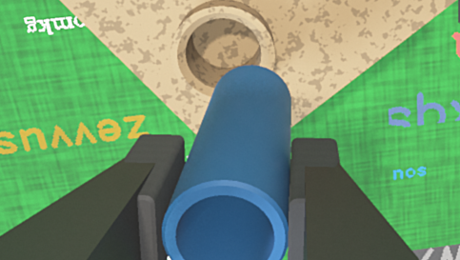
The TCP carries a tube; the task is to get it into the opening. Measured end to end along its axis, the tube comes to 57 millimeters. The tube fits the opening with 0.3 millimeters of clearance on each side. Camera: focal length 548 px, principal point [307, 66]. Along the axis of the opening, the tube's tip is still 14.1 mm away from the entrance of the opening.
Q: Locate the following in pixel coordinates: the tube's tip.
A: [252, 102]
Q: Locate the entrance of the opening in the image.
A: [223, 56]
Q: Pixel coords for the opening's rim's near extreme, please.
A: [225, 20]
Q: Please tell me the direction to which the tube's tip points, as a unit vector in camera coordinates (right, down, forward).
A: [-0.02, -0.32, 0.95]
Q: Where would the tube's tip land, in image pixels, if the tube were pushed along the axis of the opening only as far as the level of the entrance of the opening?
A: [252, 82]
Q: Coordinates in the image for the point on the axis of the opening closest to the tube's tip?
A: [220, 75]
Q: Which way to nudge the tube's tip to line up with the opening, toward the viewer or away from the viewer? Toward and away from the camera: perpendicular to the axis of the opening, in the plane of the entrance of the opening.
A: Toward
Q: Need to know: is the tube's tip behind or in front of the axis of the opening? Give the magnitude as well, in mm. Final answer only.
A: 6.8 mm behind
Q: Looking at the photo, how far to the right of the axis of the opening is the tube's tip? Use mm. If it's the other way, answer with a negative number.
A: 8.5
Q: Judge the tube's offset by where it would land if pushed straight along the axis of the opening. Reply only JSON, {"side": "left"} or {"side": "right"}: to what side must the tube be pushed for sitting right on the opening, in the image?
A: {"side": "left"}
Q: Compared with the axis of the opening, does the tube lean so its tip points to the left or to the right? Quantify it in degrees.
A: 4° right
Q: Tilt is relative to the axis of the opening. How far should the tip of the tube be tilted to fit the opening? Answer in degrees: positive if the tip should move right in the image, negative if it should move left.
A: -4°
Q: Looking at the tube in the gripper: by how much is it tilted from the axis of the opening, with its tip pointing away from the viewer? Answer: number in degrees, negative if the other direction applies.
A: 1
